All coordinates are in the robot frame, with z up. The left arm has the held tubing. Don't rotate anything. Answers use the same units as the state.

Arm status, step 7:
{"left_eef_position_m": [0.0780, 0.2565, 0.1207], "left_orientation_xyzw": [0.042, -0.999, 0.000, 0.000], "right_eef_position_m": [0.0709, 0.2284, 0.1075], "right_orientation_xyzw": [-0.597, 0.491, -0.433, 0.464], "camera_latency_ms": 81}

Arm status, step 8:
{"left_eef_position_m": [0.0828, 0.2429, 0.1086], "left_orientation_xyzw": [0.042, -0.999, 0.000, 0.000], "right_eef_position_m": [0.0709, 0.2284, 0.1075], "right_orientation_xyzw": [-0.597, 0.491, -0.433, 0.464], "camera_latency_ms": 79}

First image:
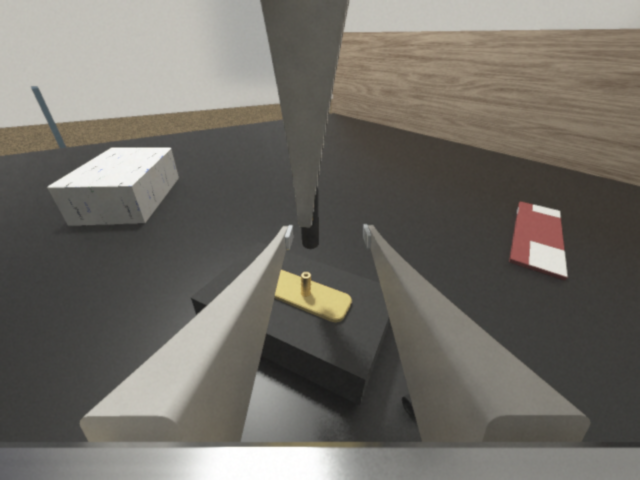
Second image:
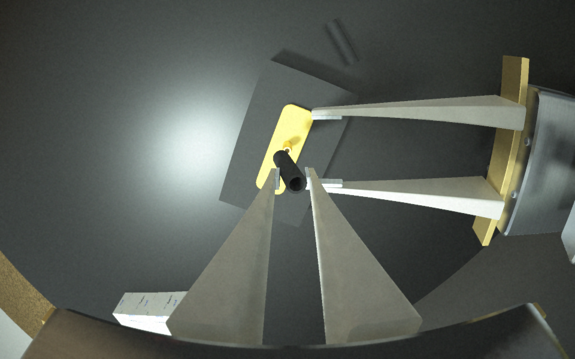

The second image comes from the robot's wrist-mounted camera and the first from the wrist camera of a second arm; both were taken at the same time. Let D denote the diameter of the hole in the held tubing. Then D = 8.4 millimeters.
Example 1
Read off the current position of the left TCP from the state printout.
[0.0828, 0.2429, 0.1086]

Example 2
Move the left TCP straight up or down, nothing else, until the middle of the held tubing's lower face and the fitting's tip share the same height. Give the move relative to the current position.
[0.0000, 0.0000, -0.0259]

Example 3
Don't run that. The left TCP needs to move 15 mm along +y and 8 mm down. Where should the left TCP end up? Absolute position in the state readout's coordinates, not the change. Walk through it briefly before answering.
Now at [0.0828, 0.2429, 0.1086]
Move by [0.0000, 0.0150, -0.0080]
x: 0.0828 + 0.0000 = 0.0828
y: 0.2429 + 0.0150 = 0.2579
z: 0.1086 - 0.0080 = 0.1006
So: [0.0828, 0.2579, 0.1006]
